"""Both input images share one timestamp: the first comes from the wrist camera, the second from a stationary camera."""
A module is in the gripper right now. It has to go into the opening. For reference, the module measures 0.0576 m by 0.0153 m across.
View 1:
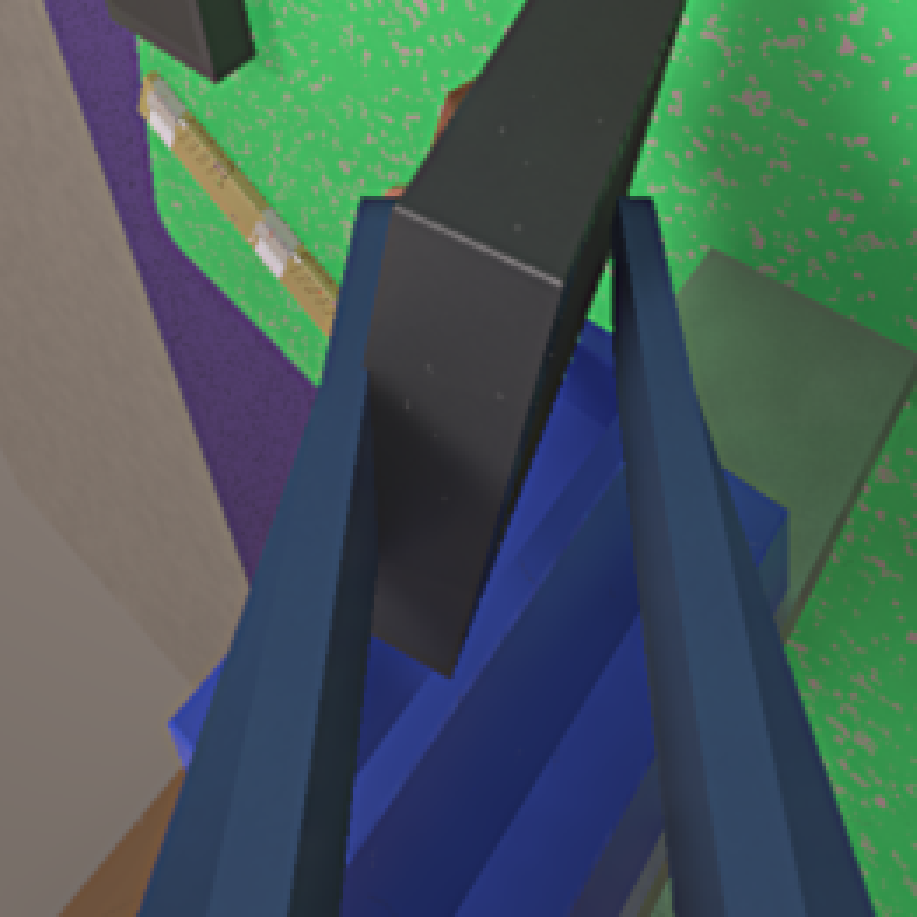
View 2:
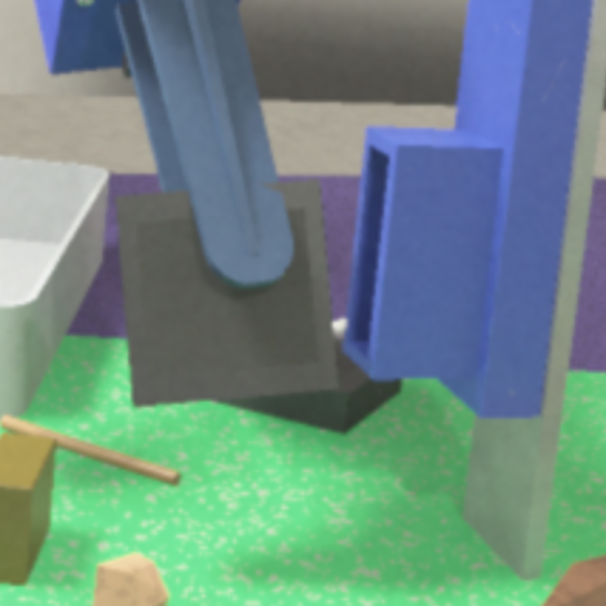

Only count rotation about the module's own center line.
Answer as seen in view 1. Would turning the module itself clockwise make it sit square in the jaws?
no
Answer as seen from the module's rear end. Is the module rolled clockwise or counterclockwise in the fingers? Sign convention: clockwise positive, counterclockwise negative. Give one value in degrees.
21
